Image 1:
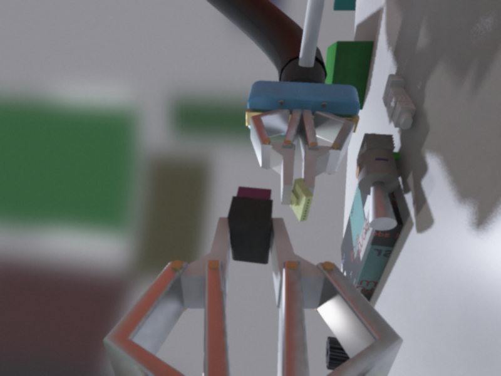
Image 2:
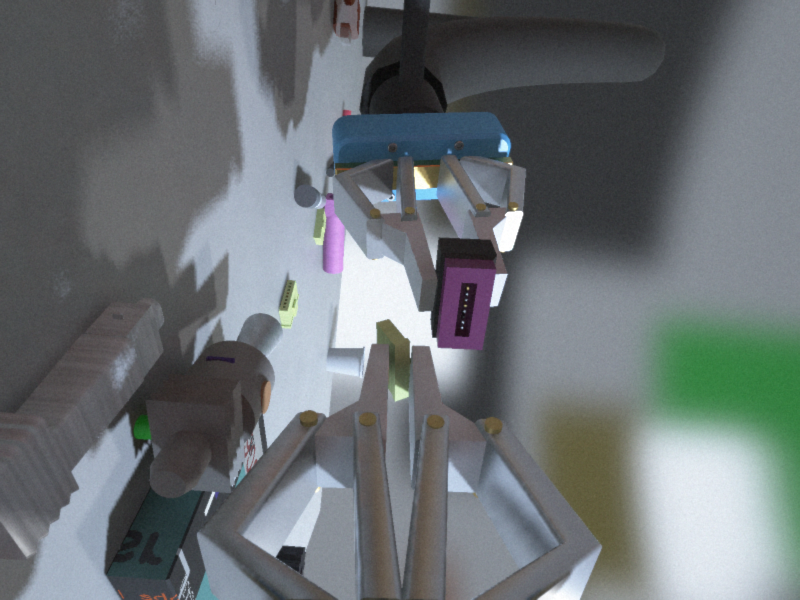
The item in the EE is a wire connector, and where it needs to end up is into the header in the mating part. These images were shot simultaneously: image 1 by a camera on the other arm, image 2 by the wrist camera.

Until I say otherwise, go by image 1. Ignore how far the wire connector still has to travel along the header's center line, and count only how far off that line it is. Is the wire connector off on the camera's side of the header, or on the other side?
the other side

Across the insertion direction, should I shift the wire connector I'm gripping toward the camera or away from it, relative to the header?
I should shift it toward the camera.

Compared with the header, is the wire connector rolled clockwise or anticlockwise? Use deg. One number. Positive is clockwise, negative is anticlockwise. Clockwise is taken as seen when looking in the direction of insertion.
-3

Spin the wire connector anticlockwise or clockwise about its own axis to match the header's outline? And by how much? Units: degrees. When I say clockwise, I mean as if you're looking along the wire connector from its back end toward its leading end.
3 degrees clockwise

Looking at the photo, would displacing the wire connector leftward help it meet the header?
Yes

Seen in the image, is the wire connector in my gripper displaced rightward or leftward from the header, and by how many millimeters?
Rightward, 30.3 mm

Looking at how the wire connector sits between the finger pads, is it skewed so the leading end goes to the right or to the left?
right

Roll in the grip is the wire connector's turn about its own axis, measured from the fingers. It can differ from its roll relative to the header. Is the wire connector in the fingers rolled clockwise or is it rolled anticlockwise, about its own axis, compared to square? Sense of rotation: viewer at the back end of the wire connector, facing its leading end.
anticlockwise

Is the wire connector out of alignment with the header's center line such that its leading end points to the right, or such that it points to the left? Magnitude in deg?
27 degrees right
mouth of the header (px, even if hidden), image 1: (255, 209)
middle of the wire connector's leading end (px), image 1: (306, 209)
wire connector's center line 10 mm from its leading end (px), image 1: (299, 198)
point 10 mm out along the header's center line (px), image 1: (257, 196)
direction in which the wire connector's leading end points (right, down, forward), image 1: [0.31, 0.68, -0.67]
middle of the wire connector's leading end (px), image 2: (382, 346)
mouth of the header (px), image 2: (465, 310)
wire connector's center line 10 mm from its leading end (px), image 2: (394, 362)
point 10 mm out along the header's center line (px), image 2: (468, 325)
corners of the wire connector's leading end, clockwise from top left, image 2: (375, 321), (388, 318), (389, 368), (377, 372)
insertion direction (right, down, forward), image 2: [0.00, -0.52, 0.86]
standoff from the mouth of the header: 11.6 mm
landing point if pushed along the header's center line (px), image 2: (383, 327)
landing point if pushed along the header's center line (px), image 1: (306, 224)

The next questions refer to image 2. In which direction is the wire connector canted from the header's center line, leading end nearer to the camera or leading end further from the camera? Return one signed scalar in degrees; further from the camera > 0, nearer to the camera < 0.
-4

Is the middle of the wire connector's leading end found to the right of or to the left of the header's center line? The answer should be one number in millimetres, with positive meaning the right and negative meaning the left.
-31.3
